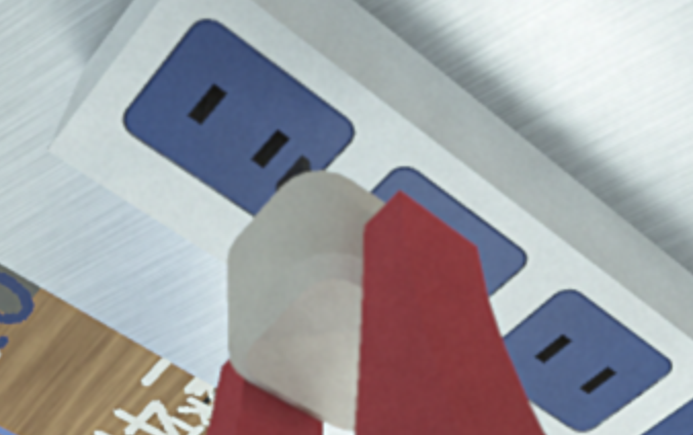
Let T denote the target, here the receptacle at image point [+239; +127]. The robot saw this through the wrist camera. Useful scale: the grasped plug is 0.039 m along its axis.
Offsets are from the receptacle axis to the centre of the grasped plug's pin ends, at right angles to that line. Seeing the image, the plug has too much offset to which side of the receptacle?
The right
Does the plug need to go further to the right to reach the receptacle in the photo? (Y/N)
N
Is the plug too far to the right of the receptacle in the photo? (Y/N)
Y
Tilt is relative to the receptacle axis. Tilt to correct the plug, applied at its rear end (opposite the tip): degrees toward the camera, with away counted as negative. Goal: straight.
-2°
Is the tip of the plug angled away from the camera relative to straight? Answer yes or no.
yes
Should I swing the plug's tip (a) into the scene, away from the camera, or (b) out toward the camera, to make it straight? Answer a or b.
b
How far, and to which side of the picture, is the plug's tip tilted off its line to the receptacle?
6° to the left
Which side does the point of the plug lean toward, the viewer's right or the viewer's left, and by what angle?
The viewer's left, 6°
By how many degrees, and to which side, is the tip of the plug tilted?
6° to the left
